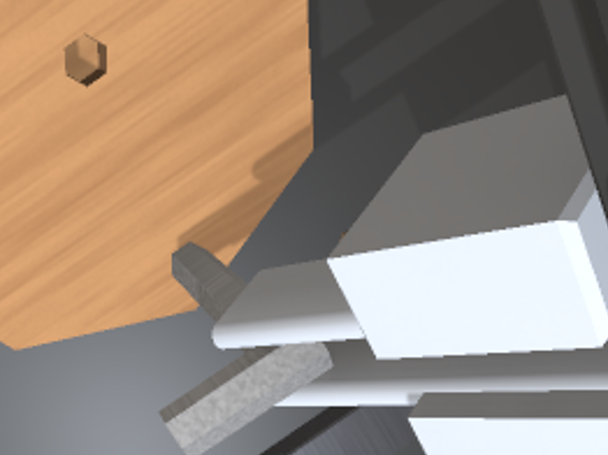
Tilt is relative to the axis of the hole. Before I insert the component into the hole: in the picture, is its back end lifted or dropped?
Lifted
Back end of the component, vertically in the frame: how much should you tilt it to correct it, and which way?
2°, down
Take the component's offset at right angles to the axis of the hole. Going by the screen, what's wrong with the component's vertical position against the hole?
It's low
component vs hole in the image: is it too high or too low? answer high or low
low
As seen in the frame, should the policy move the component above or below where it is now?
Above
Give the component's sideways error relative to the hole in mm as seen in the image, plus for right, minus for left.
+18.7 mm
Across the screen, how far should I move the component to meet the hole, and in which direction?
18.7 mm to the left
